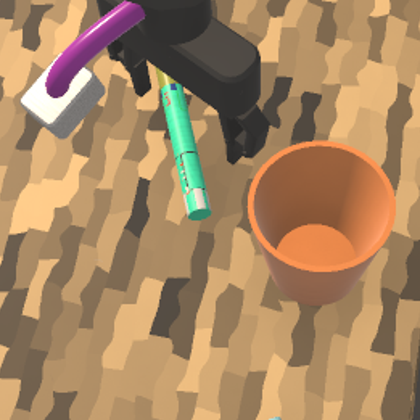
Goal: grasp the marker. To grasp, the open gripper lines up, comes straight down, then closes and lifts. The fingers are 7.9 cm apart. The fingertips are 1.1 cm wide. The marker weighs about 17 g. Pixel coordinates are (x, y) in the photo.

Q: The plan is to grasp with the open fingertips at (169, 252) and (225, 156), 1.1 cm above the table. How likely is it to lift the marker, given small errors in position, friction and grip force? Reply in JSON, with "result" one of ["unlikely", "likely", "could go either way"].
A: {"result": "could go either way"}
